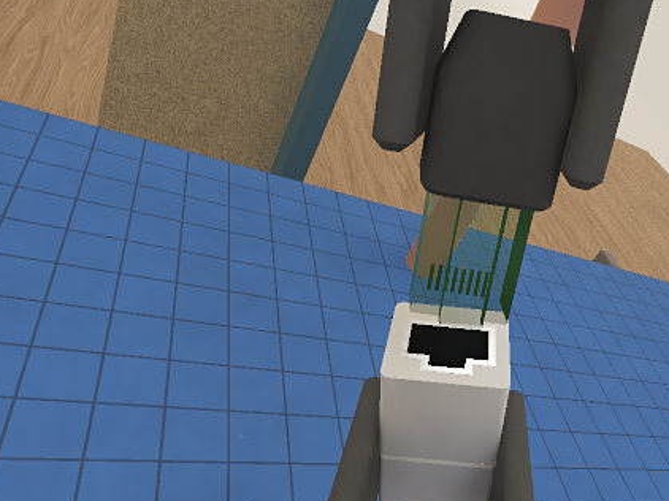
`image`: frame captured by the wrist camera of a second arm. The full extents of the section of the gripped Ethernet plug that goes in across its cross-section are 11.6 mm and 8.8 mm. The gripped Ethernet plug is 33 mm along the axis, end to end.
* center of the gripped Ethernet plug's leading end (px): [456, 307]
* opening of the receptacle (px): [449, 341]
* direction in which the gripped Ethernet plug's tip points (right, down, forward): [-0.19, 0.92, 0.35]
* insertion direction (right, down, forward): [-0.09, 0.83, 0.55]
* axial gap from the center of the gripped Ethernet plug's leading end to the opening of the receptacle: 14 mm
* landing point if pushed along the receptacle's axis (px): [448, 389]
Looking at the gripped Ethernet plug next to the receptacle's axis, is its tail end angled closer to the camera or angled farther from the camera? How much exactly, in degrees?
farther, 13 deg
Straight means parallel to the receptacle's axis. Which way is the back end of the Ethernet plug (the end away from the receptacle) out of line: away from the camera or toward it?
Away from the camera
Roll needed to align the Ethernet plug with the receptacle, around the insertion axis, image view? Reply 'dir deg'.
cw 5
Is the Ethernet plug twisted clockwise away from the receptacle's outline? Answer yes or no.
No
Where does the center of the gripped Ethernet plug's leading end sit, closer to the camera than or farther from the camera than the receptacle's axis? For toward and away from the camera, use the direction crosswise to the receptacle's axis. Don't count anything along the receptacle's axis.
closer
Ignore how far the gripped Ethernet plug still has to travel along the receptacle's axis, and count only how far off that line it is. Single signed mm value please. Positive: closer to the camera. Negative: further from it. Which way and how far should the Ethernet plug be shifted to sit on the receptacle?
-10
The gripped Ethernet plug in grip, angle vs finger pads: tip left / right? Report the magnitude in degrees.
0 deg
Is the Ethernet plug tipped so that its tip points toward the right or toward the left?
Its tip points toward the left.
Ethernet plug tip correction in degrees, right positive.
5
